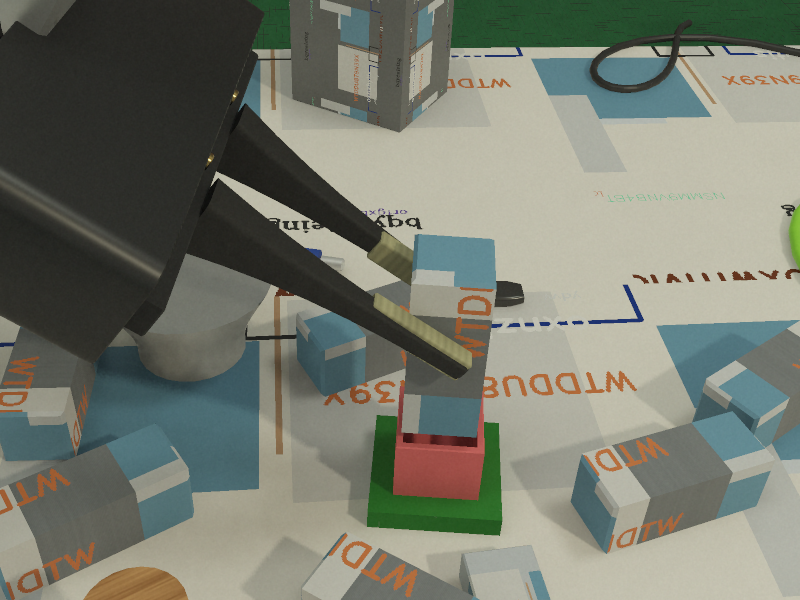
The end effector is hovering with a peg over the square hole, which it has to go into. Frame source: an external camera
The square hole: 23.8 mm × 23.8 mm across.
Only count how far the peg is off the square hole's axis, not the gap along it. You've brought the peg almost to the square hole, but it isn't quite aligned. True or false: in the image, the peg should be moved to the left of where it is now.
False
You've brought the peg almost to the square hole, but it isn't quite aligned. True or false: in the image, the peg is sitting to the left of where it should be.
True
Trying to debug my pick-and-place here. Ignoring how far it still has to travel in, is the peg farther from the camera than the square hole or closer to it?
Closer
